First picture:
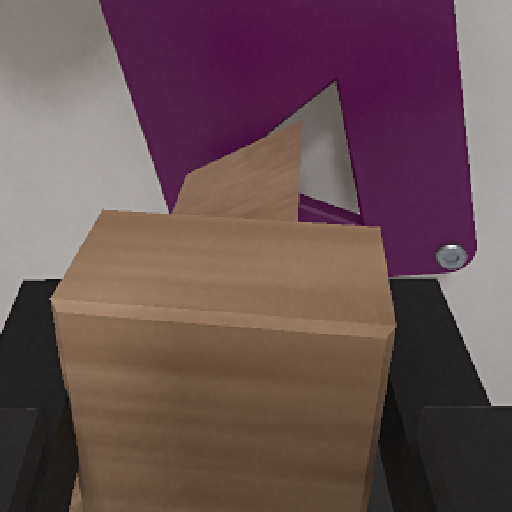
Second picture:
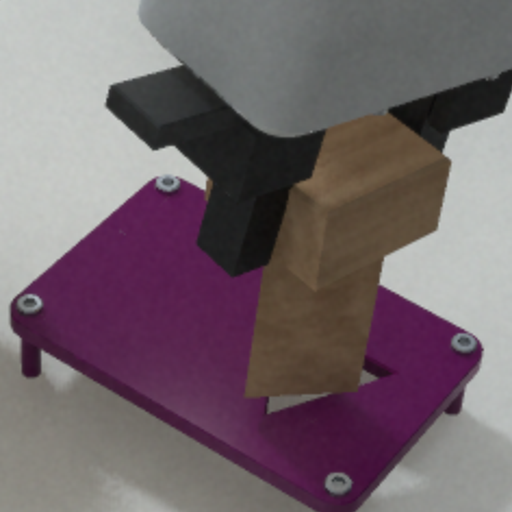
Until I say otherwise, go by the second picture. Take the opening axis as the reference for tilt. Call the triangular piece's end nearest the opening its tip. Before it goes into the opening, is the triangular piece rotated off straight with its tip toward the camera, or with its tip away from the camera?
It's rotated with its tip toward the camera.

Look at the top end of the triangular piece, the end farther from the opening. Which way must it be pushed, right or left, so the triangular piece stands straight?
Left

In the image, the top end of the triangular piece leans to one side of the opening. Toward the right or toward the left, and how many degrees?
Toward the right, 2°

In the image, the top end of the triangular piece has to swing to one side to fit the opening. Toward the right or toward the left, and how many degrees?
Toward the left, 2°

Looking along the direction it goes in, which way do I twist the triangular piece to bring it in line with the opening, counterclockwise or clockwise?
Twist it 14° counterclockwise.

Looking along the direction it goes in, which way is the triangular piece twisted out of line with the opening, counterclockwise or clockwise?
It's twisted 14° clockwise out of line.

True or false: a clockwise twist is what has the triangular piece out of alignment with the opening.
True

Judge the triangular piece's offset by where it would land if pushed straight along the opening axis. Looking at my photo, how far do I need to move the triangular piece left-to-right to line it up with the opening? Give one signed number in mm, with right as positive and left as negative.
+4.4 mm

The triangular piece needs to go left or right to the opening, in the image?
Right

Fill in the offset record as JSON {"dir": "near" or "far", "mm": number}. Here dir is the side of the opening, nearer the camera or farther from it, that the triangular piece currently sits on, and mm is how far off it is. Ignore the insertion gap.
{"dir": "near", "mm": 7.4}

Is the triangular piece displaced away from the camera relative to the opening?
No
